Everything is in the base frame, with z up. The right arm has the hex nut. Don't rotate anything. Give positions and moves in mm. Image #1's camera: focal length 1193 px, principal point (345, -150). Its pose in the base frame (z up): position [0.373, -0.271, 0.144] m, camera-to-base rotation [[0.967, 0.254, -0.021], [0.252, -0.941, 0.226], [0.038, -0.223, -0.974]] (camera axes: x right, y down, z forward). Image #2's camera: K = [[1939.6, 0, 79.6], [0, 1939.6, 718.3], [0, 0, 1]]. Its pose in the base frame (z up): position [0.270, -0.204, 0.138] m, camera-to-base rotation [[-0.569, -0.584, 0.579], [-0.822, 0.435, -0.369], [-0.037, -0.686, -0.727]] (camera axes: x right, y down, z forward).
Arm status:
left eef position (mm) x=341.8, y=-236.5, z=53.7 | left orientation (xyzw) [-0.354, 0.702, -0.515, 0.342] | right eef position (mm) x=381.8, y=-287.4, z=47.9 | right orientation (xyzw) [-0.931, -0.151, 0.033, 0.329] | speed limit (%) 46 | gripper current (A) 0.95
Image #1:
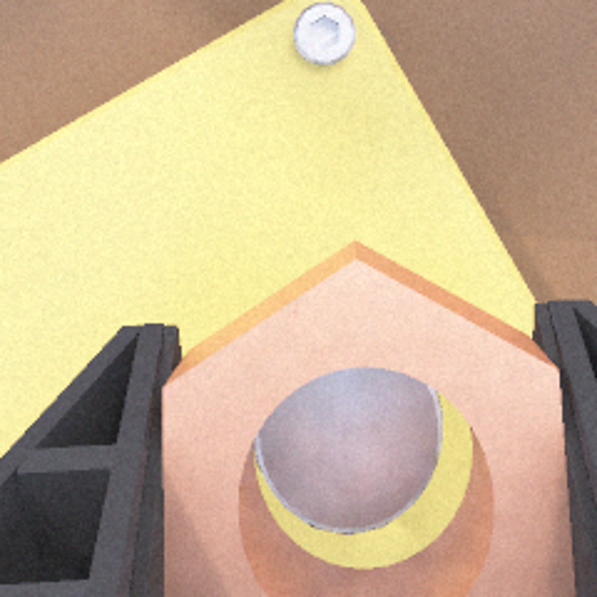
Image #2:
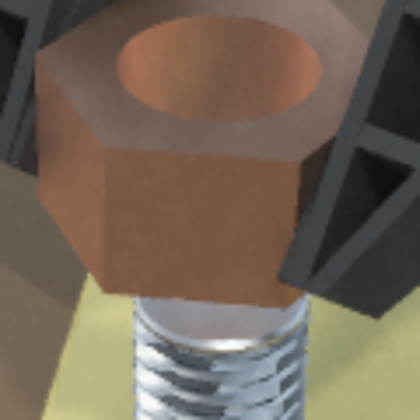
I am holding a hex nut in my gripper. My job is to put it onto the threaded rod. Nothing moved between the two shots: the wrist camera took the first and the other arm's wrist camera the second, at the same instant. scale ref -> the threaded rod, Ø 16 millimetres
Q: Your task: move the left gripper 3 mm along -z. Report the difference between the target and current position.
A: x=0.0, y=0.0, z=-3.0
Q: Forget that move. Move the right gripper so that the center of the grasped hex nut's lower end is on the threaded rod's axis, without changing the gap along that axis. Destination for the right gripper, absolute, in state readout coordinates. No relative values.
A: x=381.2, y=-288.2, z=47.9
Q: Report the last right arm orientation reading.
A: [-0.931, -0.151, 0.033, 0.329]
